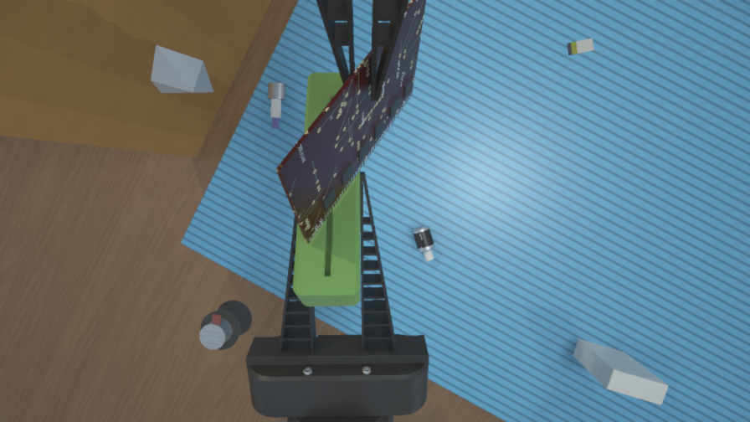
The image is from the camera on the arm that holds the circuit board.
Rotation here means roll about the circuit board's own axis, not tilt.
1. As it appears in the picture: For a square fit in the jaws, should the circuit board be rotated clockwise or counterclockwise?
Counterclockwise
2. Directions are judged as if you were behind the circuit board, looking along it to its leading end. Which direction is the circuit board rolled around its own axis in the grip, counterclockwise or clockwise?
Clockwise
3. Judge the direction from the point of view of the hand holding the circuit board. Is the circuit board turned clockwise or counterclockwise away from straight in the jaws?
Clockwise
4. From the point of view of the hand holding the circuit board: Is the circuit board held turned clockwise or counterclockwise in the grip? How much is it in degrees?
Clockwise, 31°
